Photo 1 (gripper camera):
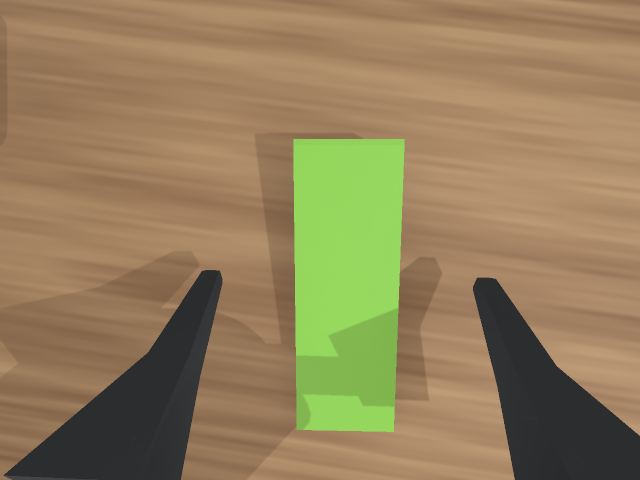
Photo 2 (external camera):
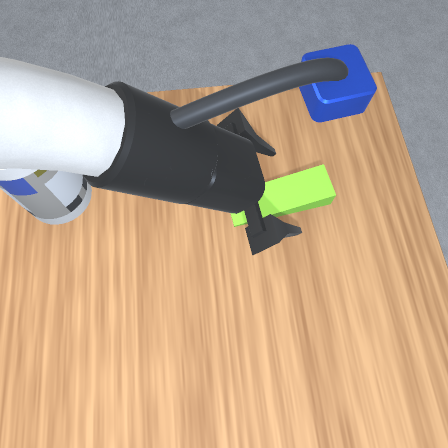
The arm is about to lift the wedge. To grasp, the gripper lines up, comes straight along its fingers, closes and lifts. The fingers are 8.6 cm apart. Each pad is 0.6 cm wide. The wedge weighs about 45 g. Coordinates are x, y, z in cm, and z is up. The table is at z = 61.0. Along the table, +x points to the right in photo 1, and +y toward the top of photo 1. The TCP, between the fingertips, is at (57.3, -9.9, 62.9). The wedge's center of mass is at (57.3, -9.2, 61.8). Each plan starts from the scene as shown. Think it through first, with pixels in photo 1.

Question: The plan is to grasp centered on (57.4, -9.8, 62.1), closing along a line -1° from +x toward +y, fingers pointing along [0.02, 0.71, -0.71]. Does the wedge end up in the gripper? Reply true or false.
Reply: Open fingertips: (229, 271) and (469, 277)
Their height above the table: 1.1 cm
Way in: clear.
The fingers overlap it by 0.5 cm from their tips.
Width at the pads: 3.6 cm
Once gripped, the pads press on it head-on.
Weight: about 45 g
Center of mass: (346, 256)
The pads can hold that.
Answer: true

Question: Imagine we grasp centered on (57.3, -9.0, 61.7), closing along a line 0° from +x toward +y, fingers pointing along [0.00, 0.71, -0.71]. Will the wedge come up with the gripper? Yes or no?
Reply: Open fingertips: (230, 252) and (462, 251)
Their height above the table: 0.7 cm
Way in: clear.
The fingers overlap it by 1.2 cm from their tips.
Width at the pads: 3.6 cm
Once gripped, the pads press on it head-on.
Weight: about 45 g
Center of mass: (346, 256)
The pads can hold that.
Answer: Yes

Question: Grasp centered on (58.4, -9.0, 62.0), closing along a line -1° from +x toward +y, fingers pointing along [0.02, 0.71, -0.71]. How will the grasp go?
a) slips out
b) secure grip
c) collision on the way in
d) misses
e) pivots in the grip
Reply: Open fingertips: (259, 247) and (496, 254)
Their height above the table: 1.0 cm
Way in: clear.
The fingers overlap it by 1.0 cm from their tips.
Width at the pads: 3.6 cm
Once gripped, the pads press on it head-on.
Weight: about 45 g
Center of mass: (346, 256)
The pads can hold that.
Answer: b
